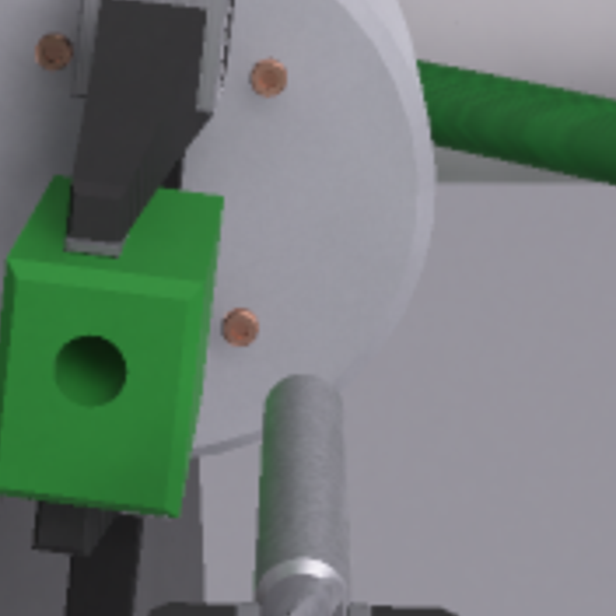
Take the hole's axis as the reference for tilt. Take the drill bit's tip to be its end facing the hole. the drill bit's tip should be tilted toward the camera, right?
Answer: no
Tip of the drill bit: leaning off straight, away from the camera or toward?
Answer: Toward
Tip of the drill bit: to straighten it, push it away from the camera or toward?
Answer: Away
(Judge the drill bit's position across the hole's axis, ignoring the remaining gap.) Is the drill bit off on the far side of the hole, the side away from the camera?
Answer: No
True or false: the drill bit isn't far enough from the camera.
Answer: True
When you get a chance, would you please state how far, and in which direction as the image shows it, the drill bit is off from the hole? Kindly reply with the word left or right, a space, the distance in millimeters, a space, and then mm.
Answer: right 19 mm
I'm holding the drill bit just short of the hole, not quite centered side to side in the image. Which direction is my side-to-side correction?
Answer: Leftward.
